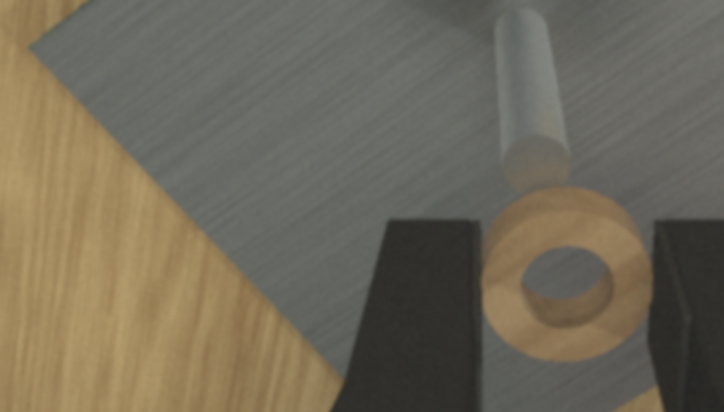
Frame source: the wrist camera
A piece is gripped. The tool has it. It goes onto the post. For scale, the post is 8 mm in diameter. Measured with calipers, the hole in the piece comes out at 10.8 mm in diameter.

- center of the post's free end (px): (536, 165)
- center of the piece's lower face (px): (561, 260)
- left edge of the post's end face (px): (502, 169)
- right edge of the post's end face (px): (570, 161)
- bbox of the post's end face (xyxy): [502, 134, 570, 195]
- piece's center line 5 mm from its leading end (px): (566, 284)
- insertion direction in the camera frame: [0.00, -0.31, 0.95]
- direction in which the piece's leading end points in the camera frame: [-0.03, -0.28, 0.96]
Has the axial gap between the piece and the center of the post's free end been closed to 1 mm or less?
yes
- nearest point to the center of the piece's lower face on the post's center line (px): (536, 168)
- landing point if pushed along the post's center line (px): (561, 257)
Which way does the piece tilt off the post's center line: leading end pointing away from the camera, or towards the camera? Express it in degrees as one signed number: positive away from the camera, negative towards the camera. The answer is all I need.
+2
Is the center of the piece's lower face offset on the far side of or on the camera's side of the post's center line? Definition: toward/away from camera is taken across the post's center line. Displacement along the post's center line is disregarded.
far side
